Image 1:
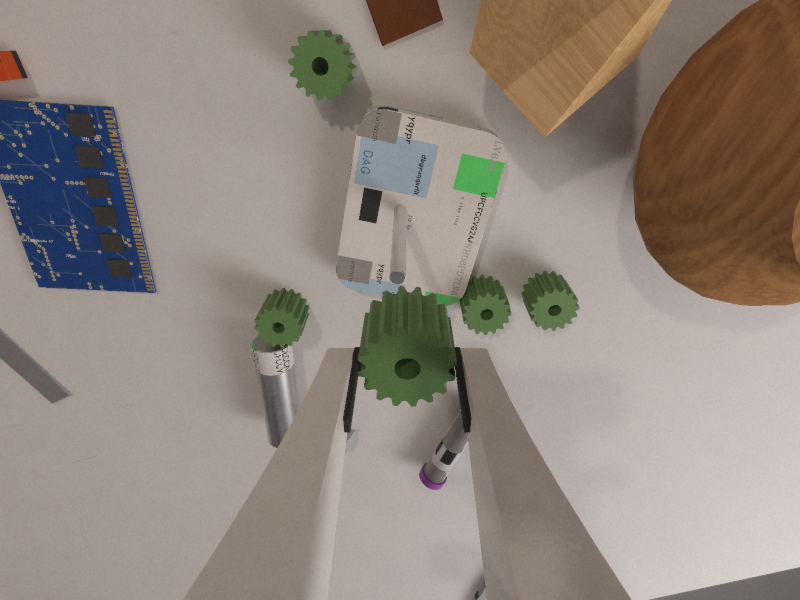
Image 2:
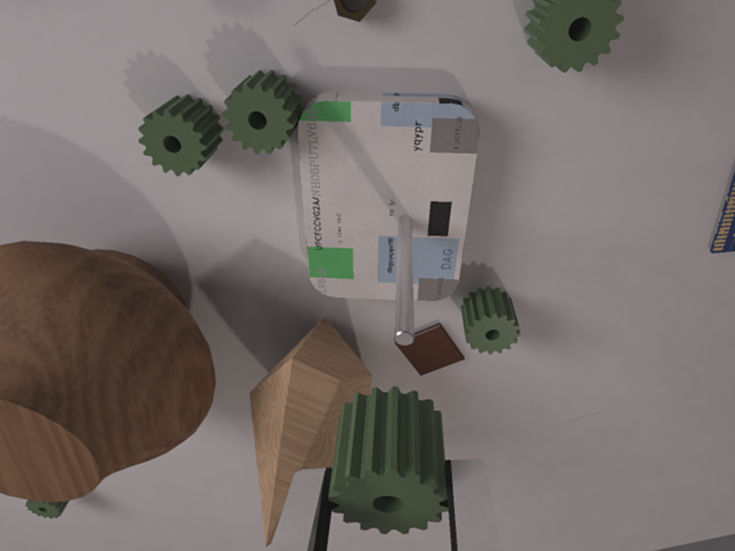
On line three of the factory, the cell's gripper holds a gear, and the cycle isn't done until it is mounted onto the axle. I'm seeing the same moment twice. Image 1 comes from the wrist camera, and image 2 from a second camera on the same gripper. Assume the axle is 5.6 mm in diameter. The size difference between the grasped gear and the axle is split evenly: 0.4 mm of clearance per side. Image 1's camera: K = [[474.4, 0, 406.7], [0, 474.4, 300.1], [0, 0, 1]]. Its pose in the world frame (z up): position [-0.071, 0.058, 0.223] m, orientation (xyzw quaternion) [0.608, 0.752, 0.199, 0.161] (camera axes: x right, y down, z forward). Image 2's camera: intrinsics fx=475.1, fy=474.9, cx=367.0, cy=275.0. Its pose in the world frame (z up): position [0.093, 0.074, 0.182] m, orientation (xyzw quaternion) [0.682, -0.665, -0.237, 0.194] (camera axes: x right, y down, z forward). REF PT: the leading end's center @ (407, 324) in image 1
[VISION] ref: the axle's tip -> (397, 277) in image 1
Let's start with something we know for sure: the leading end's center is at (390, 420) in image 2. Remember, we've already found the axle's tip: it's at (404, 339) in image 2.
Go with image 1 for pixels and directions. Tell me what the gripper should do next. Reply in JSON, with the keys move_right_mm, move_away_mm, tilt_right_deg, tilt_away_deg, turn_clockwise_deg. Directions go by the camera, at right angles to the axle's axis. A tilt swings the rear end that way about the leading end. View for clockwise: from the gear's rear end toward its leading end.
{"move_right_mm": -3.2, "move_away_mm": -0.3, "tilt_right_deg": 0, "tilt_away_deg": 0, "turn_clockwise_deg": 0}
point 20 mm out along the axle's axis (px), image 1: (396, 308)
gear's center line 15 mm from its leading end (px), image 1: (407, 355)
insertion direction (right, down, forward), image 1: [0.00, -0.49, 0.87]
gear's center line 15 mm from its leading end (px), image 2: (389, 479)
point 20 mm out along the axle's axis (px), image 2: (404, 394)
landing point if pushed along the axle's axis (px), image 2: (393, 339)
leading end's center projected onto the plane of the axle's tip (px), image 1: (407, 278)

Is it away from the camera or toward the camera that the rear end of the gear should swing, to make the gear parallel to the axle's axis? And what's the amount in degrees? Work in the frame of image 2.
0°

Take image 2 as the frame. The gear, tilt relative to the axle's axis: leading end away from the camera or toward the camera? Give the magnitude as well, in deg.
0°
